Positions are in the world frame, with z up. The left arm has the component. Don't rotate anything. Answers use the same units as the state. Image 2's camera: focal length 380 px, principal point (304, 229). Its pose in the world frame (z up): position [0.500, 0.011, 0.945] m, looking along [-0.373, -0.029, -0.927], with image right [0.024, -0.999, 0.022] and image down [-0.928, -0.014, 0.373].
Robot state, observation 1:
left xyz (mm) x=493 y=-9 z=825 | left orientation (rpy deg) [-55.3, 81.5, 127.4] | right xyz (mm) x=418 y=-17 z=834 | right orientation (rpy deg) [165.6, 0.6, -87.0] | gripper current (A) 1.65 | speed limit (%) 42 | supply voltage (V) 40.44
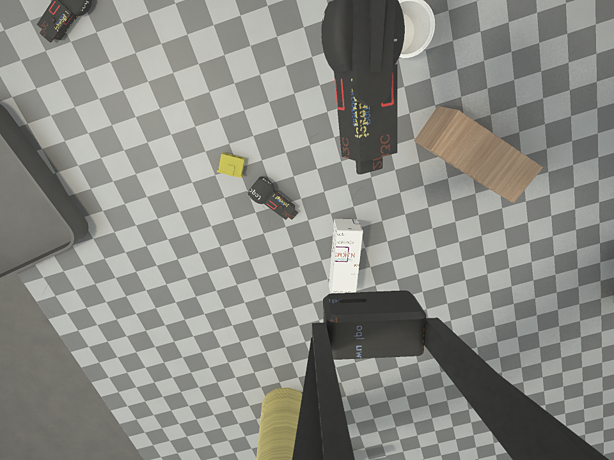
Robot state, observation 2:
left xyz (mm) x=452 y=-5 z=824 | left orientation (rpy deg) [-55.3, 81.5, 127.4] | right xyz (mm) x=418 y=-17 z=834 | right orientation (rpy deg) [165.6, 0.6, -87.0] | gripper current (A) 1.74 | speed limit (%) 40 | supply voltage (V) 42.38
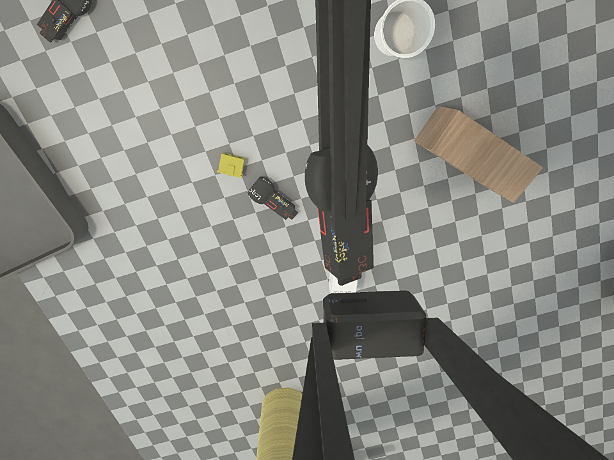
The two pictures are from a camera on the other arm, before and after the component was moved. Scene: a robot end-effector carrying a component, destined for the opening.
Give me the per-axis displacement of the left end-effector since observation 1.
x=-41 y=4 z=-1
